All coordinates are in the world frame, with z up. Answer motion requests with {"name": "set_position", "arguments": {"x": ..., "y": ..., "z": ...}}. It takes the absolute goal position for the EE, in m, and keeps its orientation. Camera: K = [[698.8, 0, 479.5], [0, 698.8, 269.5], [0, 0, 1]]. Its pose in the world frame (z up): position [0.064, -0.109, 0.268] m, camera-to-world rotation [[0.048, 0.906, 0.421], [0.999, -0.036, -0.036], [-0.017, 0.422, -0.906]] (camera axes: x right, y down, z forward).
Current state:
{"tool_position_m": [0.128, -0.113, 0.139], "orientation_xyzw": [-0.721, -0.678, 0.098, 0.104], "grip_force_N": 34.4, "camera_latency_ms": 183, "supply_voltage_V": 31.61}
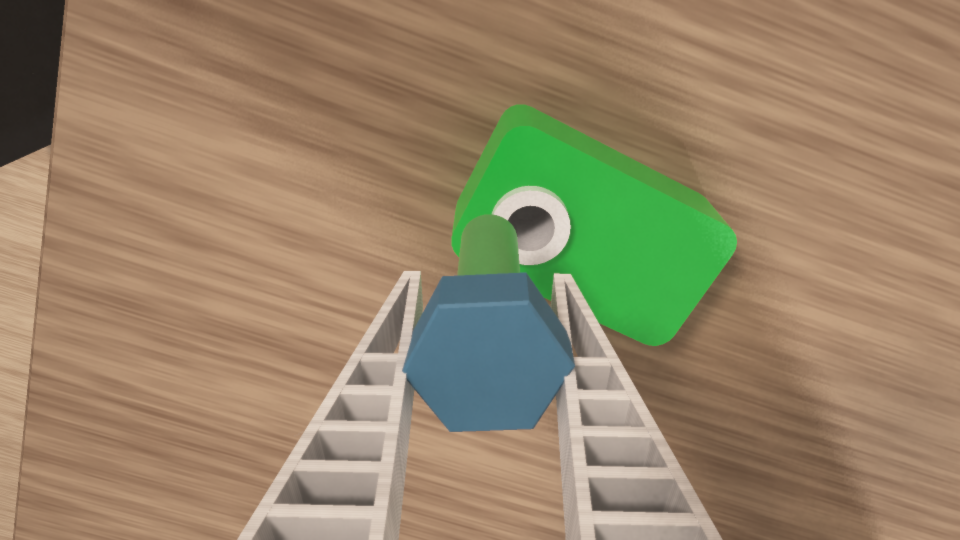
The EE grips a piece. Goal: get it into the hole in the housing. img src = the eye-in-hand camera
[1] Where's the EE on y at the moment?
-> -0.113 m
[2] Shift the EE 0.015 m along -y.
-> {"name": "set_position", "arguments": {"x": 0.128, "y": -0.128, "z": 0.139}}
